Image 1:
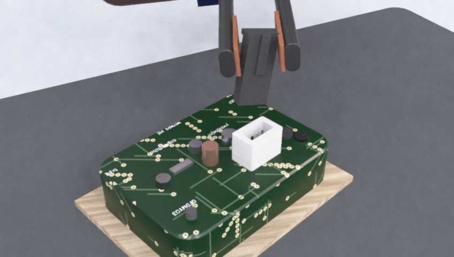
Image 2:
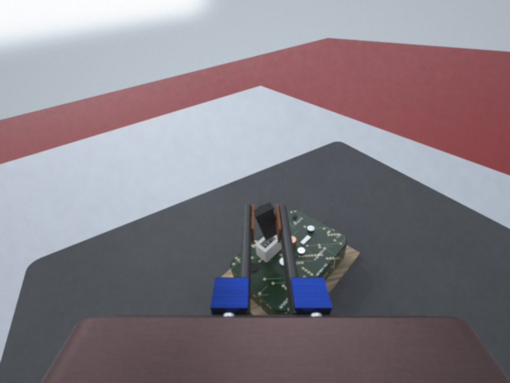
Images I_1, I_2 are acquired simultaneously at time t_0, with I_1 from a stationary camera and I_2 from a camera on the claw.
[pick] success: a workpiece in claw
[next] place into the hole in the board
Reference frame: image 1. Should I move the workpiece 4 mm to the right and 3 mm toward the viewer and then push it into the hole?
Not yet. Swing the workpiece's upper end 7 deg to the left and 7 deg toward the viewer, pivoting on its bottom. Twist it 22 deg anticlockwise, as seen from its upper end. Then make that move, and push it straight in.
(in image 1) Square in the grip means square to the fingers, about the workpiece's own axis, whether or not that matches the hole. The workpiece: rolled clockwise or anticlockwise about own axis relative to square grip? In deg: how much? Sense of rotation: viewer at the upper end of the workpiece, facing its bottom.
Anticlockwise, 23 deg
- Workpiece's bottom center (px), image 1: (249, 102)
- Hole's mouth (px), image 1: (257, 130)
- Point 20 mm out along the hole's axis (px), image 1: (259, 87)
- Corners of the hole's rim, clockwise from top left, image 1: (240, 133), (262, 120), (274, 127), (252, 140)
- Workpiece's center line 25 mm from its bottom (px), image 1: (260, 41)
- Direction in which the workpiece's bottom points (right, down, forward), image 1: [-0.14, 0.87, 0.48]
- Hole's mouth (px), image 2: (268, 241)
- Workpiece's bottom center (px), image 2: (271, 234)
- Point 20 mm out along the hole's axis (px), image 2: (265, 223)
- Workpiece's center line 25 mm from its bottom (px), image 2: (264, 213)
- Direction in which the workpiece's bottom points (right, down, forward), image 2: [0.24, 0.68, 0.70]
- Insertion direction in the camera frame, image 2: [0.11, 0.77, 0.63]
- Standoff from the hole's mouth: 11 mm
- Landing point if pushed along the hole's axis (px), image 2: (272, 244)
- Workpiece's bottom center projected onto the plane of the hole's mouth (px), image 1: (248, 126)
